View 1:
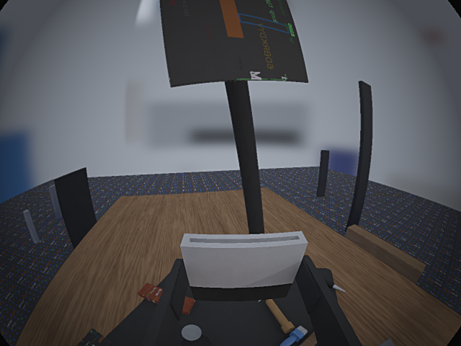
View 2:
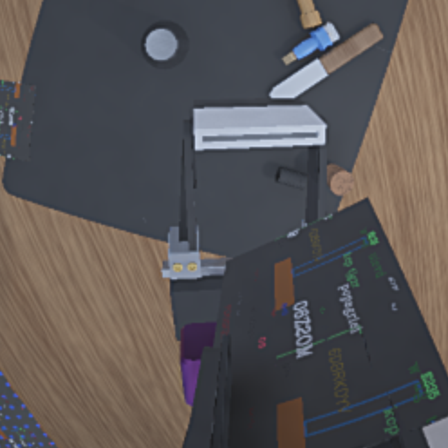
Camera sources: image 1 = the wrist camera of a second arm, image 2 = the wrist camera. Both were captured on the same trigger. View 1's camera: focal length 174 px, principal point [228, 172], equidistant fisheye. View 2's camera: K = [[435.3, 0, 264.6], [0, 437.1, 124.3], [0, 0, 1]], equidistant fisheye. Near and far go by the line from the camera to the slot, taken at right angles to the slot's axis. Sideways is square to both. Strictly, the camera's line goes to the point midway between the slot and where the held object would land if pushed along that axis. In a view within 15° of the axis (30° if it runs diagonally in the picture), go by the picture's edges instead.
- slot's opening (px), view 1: [245, 240]
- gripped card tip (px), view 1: [257, 80]
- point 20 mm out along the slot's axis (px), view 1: [247, 206]
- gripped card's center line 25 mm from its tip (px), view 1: [243, 15]
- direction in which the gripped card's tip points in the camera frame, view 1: [0.17, 0.94, 0.31]
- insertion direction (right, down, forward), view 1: [0.00, 0.94, 0.33]
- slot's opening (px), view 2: [261, 137]
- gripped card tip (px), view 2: [295, 231]
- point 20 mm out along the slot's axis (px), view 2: [268, 152]
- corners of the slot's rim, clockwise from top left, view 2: [202, 136], [318, 131], [318, 137], [202, 142]
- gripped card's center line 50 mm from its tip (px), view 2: [307, 334]
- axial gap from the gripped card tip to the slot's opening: 69.5 mm
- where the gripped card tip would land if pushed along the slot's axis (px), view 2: [262, 155]
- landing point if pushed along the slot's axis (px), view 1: [248, 254]
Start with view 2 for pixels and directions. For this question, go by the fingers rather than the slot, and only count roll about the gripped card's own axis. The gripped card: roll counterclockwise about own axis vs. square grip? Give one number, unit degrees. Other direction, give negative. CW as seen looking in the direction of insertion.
29
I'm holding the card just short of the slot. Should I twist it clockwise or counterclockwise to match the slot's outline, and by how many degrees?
Clockwise, 29 degrees.
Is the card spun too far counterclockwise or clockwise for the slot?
Counterclockwise
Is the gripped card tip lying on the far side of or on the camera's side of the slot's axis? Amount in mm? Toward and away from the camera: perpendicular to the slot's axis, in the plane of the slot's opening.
far side, 9.0 mm
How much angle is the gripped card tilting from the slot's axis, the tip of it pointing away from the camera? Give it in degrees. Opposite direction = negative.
5
